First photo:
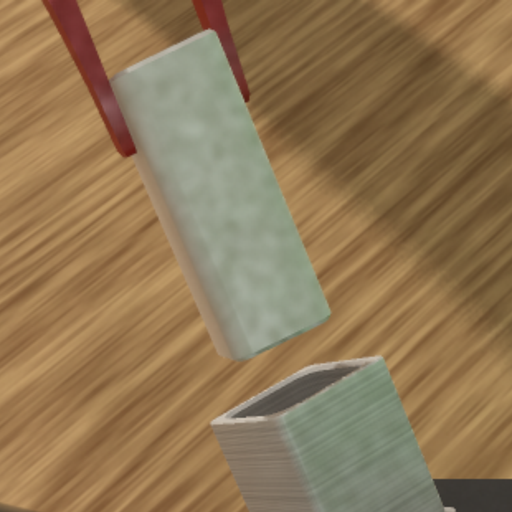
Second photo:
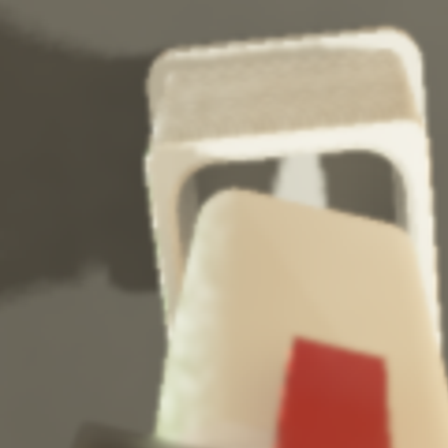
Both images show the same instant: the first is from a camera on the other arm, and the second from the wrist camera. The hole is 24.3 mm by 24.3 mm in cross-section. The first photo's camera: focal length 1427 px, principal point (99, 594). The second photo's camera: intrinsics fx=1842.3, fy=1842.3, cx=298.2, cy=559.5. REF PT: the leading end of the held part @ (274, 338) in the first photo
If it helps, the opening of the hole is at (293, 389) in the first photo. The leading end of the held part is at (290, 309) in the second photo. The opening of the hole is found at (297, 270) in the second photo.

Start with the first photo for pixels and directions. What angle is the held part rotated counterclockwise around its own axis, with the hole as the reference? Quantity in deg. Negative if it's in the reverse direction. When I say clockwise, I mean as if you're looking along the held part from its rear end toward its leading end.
-19
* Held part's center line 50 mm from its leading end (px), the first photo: (177, 108)
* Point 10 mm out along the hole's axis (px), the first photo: (275, 346)
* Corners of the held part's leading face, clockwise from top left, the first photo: (221, 356), (306, 314), (332, 318), (241, 362)
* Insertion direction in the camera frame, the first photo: [0.42, 0.87, 0.26]
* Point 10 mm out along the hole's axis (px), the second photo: (298, 300)
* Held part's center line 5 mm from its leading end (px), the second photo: (291, 325)
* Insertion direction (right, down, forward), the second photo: [-0.01, -0.45, 0.89]
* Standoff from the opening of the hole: 11.7 mm
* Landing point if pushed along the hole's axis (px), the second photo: (289, 272)
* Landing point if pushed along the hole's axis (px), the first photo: (296, 389)
